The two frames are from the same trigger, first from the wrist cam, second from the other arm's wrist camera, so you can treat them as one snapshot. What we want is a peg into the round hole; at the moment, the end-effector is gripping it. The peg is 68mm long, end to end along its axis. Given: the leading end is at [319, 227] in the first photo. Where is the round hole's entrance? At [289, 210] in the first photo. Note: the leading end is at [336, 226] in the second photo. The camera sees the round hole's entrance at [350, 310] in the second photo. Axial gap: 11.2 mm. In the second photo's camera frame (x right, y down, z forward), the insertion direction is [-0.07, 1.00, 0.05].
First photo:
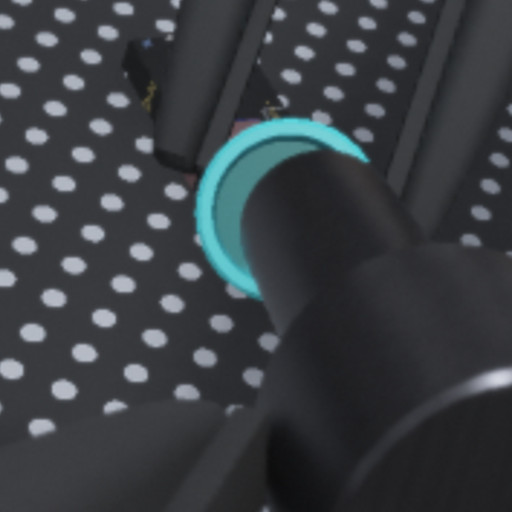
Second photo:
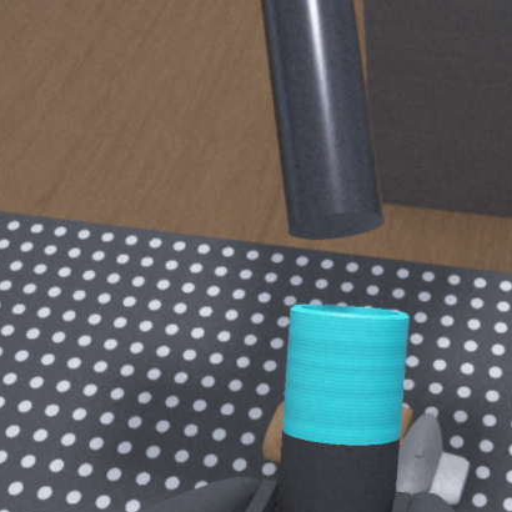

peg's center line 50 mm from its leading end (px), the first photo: [453, 450]
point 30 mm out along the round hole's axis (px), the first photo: [292, 207]
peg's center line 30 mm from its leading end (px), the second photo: [310, 22]
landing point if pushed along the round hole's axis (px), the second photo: [330, 308]
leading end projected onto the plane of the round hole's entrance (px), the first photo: [317, 227]

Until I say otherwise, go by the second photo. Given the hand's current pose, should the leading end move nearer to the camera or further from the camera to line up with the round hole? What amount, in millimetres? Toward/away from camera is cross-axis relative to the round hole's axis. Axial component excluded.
nearer, 0.9 mm

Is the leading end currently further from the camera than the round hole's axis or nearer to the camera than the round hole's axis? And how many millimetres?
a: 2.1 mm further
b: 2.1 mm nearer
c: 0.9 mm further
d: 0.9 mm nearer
c

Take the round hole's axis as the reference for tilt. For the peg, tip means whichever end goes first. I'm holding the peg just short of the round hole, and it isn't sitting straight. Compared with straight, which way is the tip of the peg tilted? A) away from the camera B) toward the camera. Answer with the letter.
B

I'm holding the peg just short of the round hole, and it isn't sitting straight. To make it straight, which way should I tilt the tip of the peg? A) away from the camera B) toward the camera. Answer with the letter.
A

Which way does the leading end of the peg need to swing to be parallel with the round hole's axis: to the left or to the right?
left

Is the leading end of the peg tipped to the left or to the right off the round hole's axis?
right

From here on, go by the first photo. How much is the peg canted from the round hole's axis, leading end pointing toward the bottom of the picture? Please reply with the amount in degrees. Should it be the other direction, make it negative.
-15.4

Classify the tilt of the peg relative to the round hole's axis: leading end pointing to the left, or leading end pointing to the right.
left

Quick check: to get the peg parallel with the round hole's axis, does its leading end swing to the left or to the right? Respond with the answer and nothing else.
right
